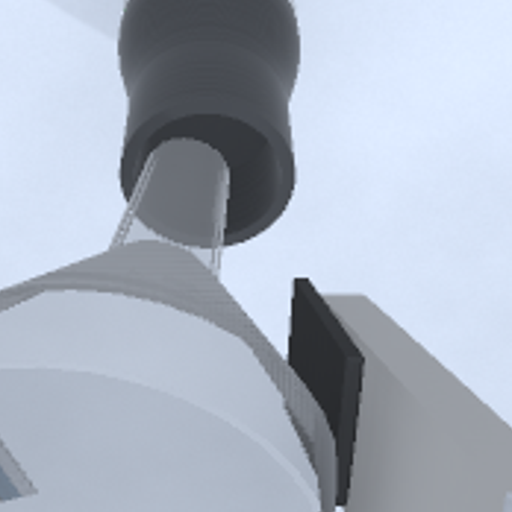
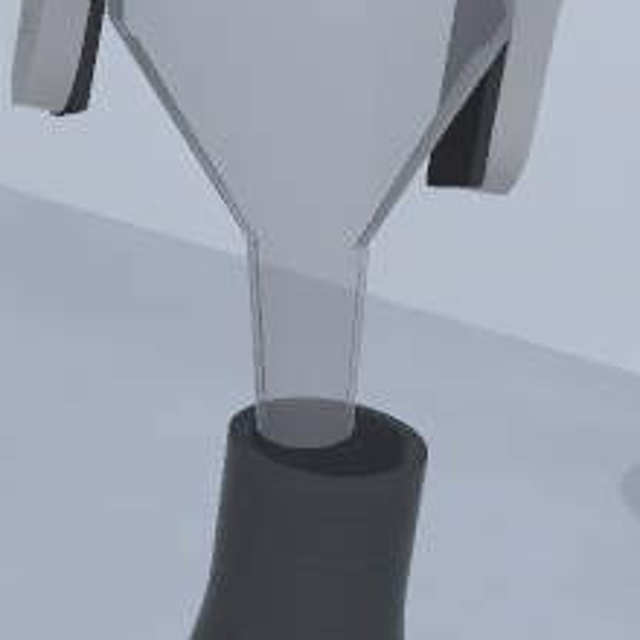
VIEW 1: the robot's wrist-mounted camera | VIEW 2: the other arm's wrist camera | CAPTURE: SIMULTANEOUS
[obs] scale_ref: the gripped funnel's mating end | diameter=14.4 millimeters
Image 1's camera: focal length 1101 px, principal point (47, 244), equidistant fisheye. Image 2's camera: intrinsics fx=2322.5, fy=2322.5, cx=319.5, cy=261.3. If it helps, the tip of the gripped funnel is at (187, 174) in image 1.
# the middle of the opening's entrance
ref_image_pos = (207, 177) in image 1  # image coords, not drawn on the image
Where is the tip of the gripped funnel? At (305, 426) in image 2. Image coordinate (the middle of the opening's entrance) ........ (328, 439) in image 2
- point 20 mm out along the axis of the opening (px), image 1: (205, 265)
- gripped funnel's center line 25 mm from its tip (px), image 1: (156, 289)
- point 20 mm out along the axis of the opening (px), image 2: (350, 285)
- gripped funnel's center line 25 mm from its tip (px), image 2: (308, 233)
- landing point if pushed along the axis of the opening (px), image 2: (304, 435)
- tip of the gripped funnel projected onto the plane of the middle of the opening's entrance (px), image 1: (187, 169)

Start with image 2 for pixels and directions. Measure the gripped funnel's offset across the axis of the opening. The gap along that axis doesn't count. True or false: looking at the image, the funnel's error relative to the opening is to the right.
False

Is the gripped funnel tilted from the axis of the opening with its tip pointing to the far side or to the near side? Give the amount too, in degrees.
3 deg to the far side

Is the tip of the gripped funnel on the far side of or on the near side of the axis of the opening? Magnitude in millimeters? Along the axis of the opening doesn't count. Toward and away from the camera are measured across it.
0.3 mm to the far side

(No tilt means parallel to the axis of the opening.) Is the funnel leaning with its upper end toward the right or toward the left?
Its upper end is leaning toward the left.
